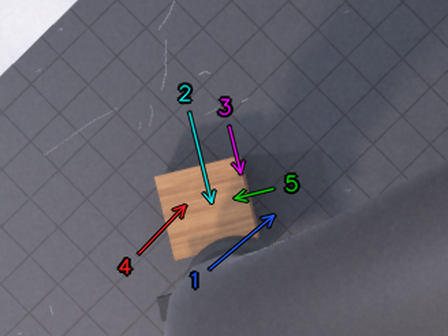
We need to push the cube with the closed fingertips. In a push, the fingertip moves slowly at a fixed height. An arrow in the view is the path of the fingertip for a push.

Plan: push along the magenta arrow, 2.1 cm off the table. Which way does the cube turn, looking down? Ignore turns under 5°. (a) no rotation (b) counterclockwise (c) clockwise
c

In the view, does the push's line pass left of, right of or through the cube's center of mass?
Right of it

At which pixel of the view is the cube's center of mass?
(209, 205)

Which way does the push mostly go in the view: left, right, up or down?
down

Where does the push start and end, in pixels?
From (229, 126) to (240, 173)
